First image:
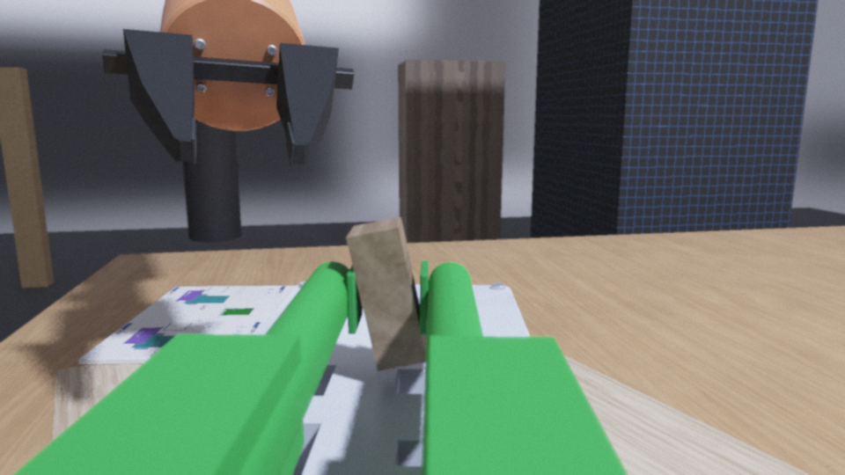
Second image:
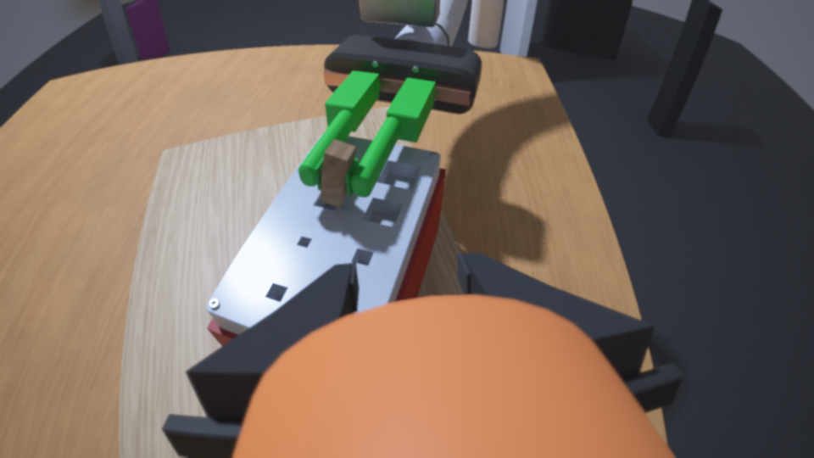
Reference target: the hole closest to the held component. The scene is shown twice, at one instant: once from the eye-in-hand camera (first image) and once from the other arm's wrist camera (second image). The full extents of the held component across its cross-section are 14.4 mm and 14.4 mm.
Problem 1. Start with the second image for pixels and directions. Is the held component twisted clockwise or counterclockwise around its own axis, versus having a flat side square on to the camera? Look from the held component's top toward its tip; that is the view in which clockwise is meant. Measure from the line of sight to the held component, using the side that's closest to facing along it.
Clockwise

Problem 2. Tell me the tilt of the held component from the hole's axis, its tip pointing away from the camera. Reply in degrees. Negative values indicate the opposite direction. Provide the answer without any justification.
5

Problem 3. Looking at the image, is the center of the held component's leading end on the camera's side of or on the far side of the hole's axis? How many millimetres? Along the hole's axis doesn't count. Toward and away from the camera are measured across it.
Camera's side, 5 mm

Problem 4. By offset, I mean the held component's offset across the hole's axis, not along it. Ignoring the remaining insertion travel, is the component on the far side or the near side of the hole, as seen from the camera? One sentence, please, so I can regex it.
It is on the near side.

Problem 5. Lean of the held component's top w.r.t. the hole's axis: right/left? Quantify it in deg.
Right, 11°

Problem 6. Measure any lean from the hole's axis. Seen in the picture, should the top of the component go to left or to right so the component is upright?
left

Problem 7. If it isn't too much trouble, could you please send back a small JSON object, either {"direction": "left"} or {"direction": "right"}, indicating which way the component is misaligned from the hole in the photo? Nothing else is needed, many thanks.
{"direction": "right"}

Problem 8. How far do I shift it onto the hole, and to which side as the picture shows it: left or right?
4 mm to the left

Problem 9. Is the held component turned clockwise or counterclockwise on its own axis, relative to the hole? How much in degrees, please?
0°
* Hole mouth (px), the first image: (423, 380)
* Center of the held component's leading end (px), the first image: (403, 356)
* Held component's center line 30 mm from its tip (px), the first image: (381, 260)
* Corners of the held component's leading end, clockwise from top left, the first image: (382, 351), (427, 342), (427, 362), (377, 371)
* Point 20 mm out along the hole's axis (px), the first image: (423, 315)
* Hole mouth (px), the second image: (328, 199)
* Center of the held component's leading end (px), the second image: (334, 197)
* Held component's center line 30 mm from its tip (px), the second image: (338, 162)
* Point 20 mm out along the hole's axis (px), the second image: (325, 176)
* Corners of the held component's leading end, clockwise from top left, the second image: (328, 186), (348, 193), (340, 208), (319, 200)
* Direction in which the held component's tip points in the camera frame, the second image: [-0.22, 0.61, 0.76]
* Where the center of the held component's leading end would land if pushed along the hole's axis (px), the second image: (335, 204)
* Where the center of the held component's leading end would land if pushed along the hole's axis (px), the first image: (403, 376)

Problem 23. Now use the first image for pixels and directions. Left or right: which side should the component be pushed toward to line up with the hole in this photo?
right

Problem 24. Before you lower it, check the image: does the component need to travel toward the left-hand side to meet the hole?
No

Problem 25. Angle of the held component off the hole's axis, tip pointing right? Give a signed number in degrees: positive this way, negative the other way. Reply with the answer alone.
12

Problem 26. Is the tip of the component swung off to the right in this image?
Yes.
